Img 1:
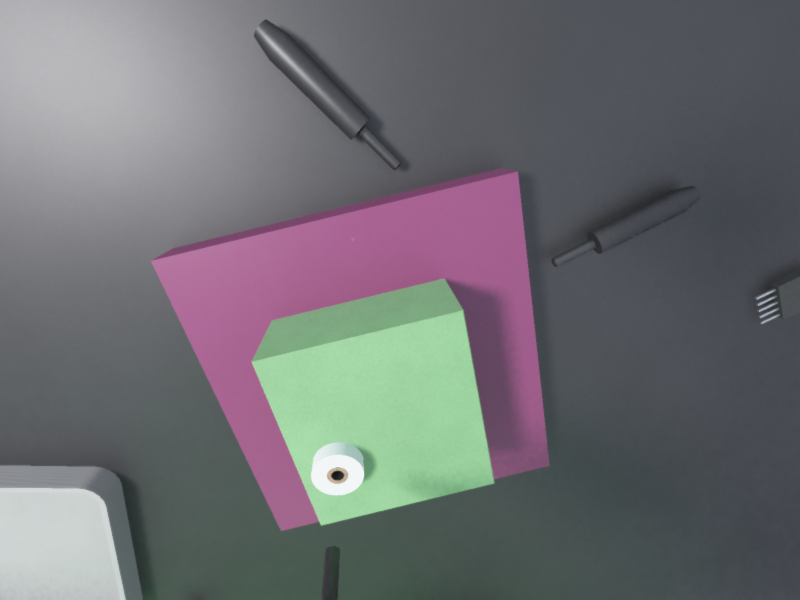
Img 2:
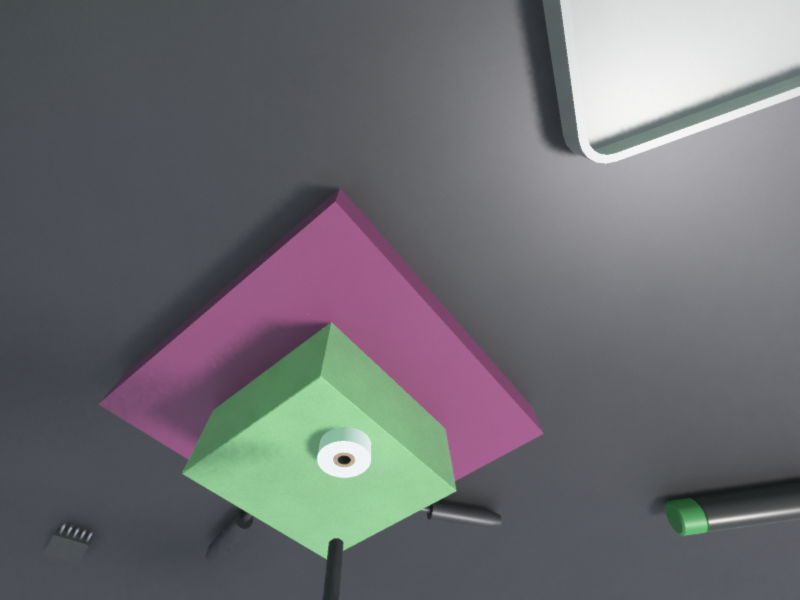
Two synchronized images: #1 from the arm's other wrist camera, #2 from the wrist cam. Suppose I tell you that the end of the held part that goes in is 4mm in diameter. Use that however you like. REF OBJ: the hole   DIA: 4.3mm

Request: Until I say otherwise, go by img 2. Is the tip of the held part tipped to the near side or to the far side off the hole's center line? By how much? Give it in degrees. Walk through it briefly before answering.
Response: Tip at [336, 541]
10 mm back along its center line: [332, 582]
If it were straight, that would be at [332, 582]
The difference has a component of 0.0 px to the far side
At about 2.2 px/mm, that's 0.0 / 2.2 = 0.0 mm
Its tail end leans asin(0.0 / 10) = 0° that way
Answer: 0°

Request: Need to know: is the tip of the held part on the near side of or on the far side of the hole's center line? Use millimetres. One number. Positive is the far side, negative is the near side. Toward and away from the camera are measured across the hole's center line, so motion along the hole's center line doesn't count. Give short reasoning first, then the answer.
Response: Img 2: tip at [336, 541], hole at [344, 459]
Img 1: tip at [332, 549], hole at [337, 475]
Let g be the gap along the axis, d the offset away from img 2's camera, and s the offset to the right in img 2
s ≈ 0.0 mm
In img 2 it looks 20.1 mm out along the axis: 0.77 g + 0.63 d = 20.1
In img 1 it looks 18.2 mm out along the axis: 0.7 g - 0.63 d - 0.33 s = 18.2
Solving: g = 26.1 mm, d = 0.1 mm
Answer: 0.1
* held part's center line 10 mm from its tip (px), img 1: [330, 586]
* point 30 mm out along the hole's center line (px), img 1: [331, 564]
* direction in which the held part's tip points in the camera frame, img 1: [-0.09, -0.37, 0.93]
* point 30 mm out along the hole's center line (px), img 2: [334, 556]
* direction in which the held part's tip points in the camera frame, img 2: [-0.04, -0.49, 0.87]
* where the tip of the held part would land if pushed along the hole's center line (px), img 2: [344, 460]
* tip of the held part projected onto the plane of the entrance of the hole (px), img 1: [337, 475]
